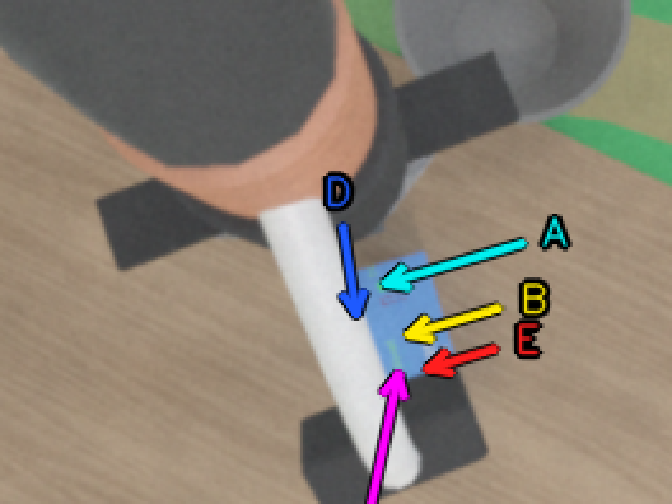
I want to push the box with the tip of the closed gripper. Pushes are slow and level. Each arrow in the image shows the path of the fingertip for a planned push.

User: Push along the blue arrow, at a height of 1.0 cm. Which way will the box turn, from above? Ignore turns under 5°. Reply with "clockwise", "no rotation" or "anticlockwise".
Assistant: anticlockwise
